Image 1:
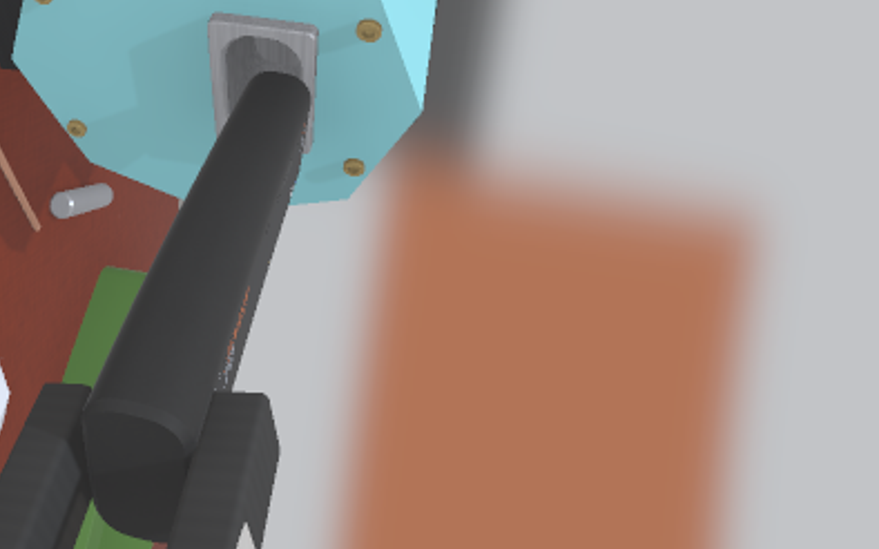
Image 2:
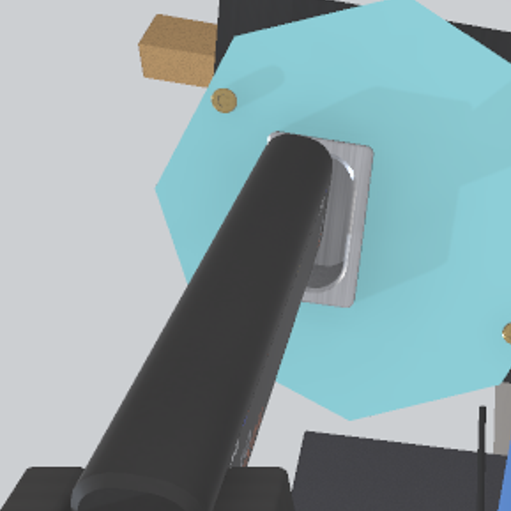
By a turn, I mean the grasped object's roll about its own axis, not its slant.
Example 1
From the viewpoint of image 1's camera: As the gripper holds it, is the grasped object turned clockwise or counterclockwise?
clockwise
